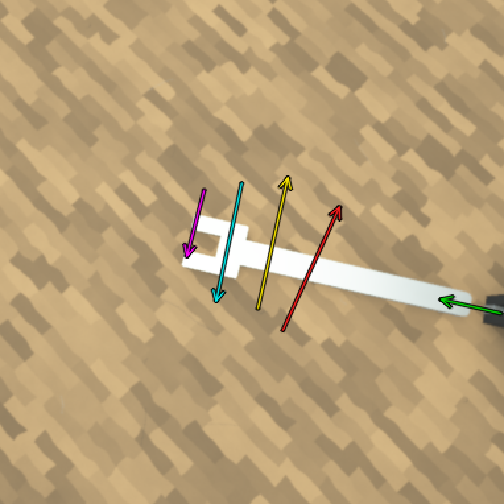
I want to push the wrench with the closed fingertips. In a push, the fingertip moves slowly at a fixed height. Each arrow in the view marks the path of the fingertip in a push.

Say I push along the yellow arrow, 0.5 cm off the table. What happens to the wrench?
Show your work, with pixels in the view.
The push goes from (257, 308) to (287, 177).
In the view, it goes mostly up.
The center of mass is at (314, 269).
The push's line passes left of the center of mass.
Pushing up, left of the center of mass, turns it clockwise.
Answer: It slides, and turns clockwise by about 40° (seen from above).
